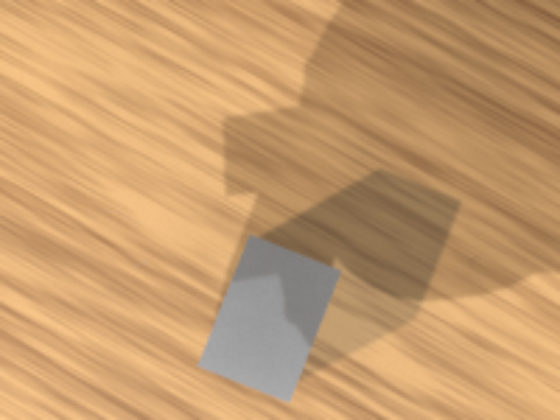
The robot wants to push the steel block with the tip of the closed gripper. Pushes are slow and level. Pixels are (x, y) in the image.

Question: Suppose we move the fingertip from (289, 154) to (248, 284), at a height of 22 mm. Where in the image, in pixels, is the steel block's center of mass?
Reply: (268, 316)

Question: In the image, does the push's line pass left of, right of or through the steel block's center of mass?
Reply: Left of it

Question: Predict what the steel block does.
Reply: It slides, and turns counterclockwise by about 30° (seen from above).
